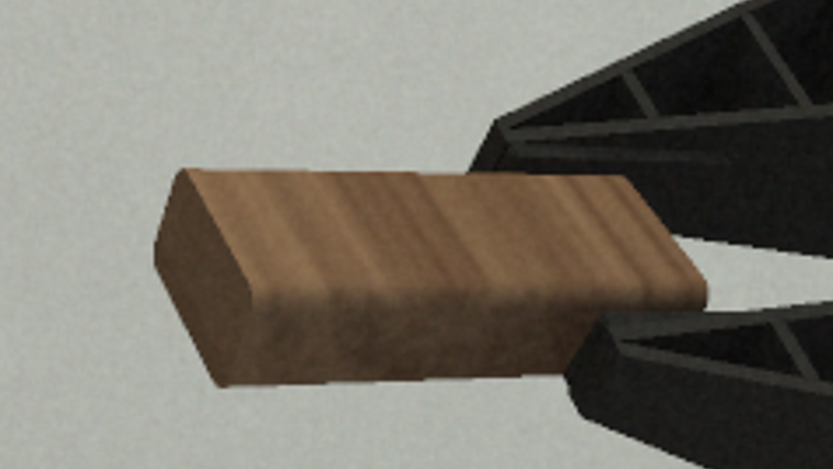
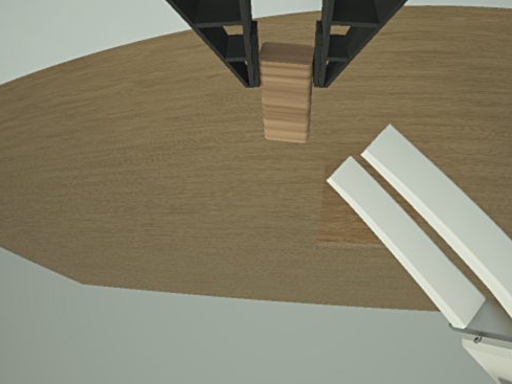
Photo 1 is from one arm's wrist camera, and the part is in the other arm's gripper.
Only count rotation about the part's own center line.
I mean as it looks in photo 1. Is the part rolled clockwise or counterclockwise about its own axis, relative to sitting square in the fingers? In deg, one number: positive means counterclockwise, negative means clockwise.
8
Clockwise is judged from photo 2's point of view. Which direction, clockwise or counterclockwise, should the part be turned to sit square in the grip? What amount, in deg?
8° counterclockwise
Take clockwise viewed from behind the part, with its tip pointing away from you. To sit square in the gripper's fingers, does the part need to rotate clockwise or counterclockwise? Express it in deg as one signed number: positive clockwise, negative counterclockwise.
-8
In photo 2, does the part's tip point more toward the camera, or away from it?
away
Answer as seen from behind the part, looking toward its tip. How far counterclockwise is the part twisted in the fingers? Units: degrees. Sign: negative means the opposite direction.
-8
